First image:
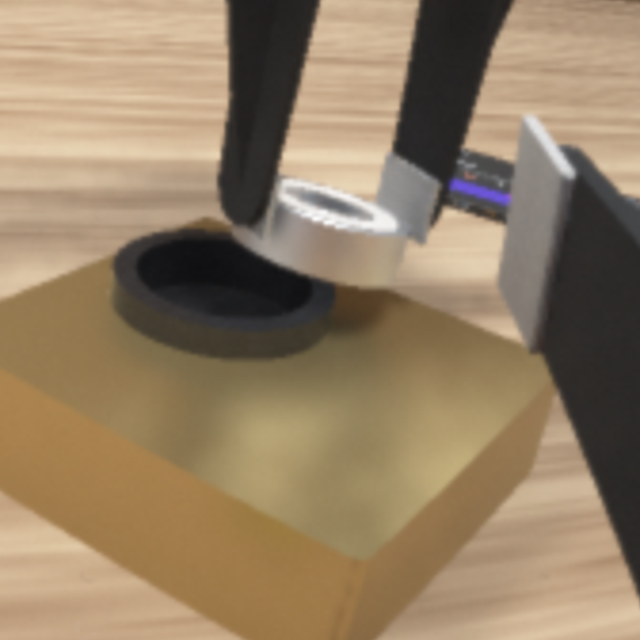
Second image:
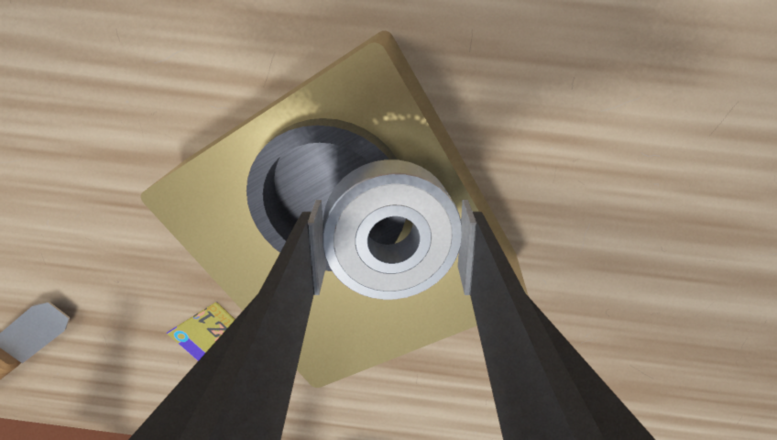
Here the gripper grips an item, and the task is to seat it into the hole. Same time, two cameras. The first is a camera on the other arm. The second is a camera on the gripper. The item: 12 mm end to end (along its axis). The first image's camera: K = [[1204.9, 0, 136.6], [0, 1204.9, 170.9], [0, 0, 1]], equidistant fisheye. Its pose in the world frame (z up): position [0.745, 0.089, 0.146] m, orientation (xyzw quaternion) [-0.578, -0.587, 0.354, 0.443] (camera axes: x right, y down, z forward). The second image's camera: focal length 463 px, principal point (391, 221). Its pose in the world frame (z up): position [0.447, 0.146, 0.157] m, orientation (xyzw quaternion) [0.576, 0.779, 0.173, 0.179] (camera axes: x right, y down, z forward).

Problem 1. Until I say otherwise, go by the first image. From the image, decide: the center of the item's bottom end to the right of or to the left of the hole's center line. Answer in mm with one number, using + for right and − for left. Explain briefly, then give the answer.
Leading end at (313, 253), hole at (224, 276)
Gap along the axis ≈ 5.5 mm
Pushed straight in, it lands at (309, 275)
Its miss has a component of 82.9 px right
Scale that way ≈ 4.59 px/mm
Offset = 82.9 / 4.59 = 18.1 mm
Final answer: 18.1

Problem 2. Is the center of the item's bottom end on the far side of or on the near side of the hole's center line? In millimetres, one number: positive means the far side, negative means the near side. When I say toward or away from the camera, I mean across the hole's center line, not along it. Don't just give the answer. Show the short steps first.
The first image: leading end at (313, 253), hole at (224, 276)
The second image: leading end at (388, 222), hole at (326, 204)
Let g be the gap along the axis, d the offset away from the first image's camera, and s the offset to the right in the first image
s ≈ 18.0 mm
In the first image it looks 7.8 mm out along the axis: 0.9 g + 0.43 d - 0.02 s = 7.8
In the second image it looks -2.8 mm out along the axis: 0.49 g - 0.87 d + 0.05 s = -2.8
Solving: g = 5.5 mm, d = 7.4 mm
Final answer: 7.4

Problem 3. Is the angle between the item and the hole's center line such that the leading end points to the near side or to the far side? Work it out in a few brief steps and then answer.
If it were straight, the item would be seen about 66° from end-on
It's seen about 76° from end-on
Its tail end leans 76 - 66 = 10° to the far side, so its leading end points to the near side
Final answer: near side

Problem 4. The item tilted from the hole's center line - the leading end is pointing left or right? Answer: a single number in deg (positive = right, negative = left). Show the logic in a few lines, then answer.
Leading end at (313, 253)
10 mm back along its center line: (327, 210)
If it were straight, that would be at (320, 211)
The difference has a component of 6.2 px right
At about 4.62 px/mm, that's 6.2 / 4.62 = 1.3 mm
Its tail end leans asin(1.3 / 10) = 7° that way, so its leading end points left
Final answer: -7
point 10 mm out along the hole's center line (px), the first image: (231, 233)
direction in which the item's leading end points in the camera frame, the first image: [-0.27, 0.94, 0.22]
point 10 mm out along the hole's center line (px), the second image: (318, 220)
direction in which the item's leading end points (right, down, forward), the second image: [-0.12, -0.41, 0.91]
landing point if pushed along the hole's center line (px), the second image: (390, 213)
